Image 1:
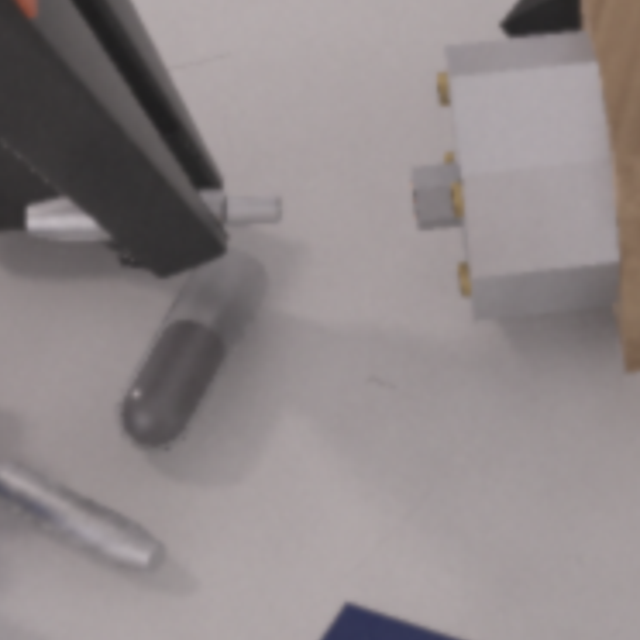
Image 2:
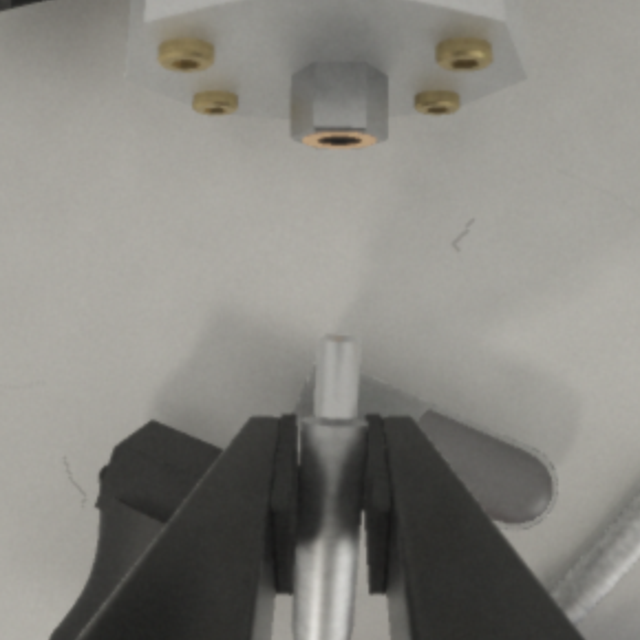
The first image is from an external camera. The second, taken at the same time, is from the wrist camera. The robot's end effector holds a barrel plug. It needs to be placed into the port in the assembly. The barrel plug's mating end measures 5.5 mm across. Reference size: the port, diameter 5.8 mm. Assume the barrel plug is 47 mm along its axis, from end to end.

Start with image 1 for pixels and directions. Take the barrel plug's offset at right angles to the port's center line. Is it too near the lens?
Yes
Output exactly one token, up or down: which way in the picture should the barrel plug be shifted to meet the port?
down
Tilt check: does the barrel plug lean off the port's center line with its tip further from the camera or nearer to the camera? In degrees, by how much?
1 degree nearer
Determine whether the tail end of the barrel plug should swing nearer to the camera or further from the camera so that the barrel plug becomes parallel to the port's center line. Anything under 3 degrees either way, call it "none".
none
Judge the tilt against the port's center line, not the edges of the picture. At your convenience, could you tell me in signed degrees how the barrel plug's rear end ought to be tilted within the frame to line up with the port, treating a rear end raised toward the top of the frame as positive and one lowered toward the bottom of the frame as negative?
-4°
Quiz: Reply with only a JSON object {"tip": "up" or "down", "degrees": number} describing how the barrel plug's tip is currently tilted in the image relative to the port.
{"tip": "down", "degrees": 4}
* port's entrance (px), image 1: (413, 199)
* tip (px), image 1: (281, 208)
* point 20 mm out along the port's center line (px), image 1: (308, 211)
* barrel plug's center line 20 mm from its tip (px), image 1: (174, 213)
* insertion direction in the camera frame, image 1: [0.98, -0.10, 0.17]
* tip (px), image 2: (340, 334)
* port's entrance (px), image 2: (339, 140)
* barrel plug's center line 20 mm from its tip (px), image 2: (330, 489)
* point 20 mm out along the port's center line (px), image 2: (339, 295)
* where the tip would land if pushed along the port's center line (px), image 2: (340, 138)
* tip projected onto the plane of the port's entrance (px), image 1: (413, 194)
